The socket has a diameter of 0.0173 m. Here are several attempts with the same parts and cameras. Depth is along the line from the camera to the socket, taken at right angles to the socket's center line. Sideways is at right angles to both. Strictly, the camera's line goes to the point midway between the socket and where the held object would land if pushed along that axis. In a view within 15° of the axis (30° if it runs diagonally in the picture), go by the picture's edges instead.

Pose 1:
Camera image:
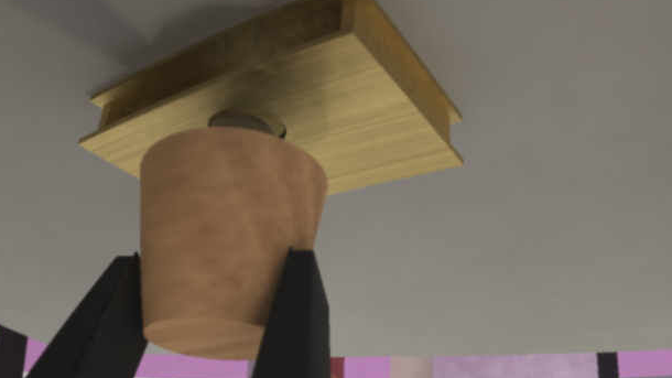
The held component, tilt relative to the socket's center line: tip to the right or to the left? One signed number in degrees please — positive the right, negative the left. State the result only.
0.0
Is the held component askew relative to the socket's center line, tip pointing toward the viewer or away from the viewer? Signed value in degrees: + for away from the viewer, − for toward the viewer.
4.1
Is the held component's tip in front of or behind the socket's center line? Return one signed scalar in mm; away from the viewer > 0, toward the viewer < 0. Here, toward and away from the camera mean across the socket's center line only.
-1

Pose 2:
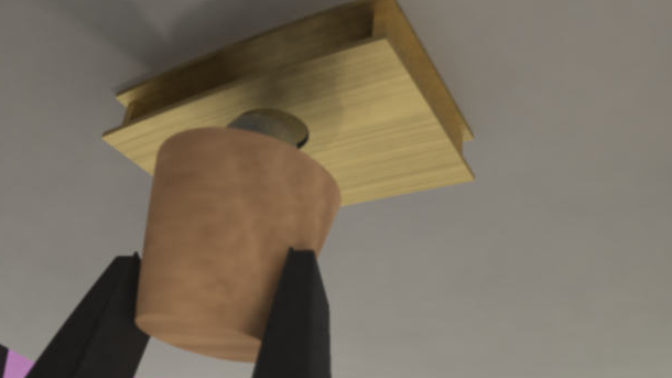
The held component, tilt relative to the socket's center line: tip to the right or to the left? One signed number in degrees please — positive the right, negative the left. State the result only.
5.7
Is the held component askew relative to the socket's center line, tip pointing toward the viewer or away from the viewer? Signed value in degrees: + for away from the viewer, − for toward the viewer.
-2.3
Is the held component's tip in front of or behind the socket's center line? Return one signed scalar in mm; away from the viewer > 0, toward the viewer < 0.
-6

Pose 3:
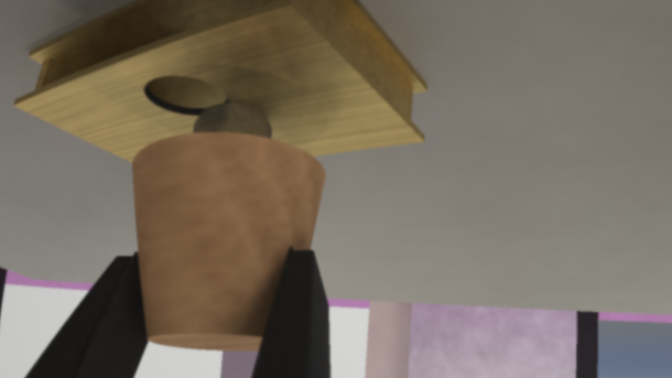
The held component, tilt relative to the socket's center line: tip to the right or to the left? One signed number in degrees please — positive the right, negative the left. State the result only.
-3.7
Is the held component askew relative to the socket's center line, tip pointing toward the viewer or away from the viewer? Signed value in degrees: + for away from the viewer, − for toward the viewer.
2.7
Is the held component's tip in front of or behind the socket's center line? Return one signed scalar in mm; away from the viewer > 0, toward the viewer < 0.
5

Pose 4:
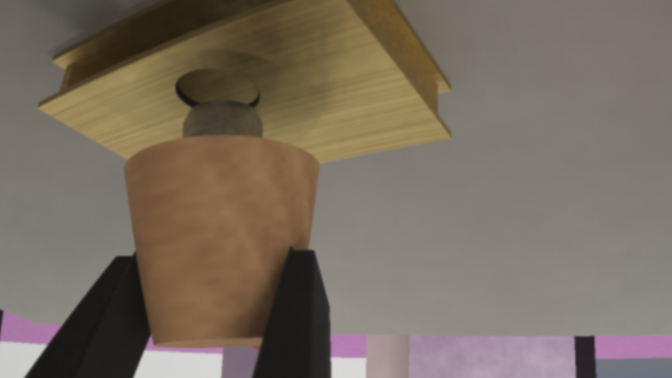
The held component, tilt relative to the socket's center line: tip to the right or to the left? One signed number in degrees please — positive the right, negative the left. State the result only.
-7.4
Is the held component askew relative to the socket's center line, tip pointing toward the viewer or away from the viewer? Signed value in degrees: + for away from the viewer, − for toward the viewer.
-5.4
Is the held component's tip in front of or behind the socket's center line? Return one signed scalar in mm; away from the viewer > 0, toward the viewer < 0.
5

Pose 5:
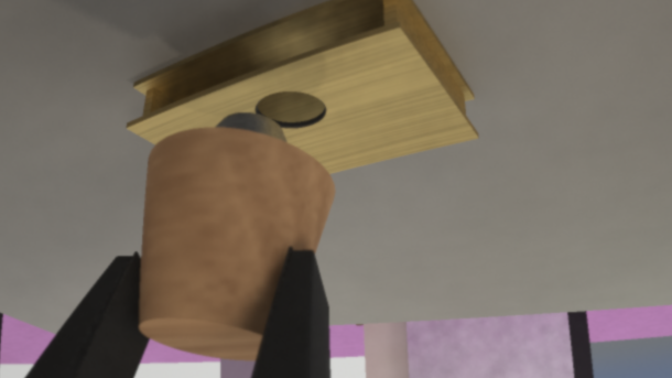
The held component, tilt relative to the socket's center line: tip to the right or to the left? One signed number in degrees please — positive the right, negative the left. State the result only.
7.7
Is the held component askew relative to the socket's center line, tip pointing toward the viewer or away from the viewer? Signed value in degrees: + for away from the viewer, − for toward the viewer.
4.1
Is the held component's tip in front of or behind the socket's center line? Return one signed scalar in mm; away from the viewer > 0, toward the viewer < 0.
-13
